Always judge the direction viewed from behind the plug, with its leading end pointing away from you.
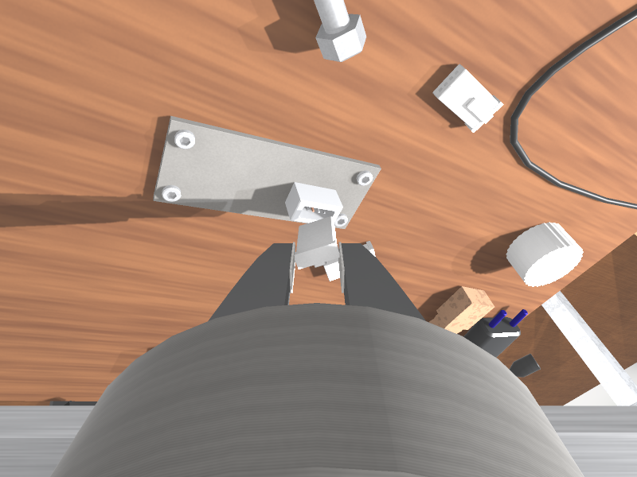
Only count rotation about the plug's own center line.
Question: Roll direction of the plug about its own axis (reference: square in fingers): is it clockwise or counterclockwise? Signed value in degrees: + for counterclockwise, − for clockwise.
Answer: 18

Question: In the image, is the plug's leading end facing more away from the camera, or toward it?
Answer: Away

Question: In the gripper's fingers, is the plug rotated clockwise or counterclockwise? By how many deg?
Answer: Counterclockwise, 18°
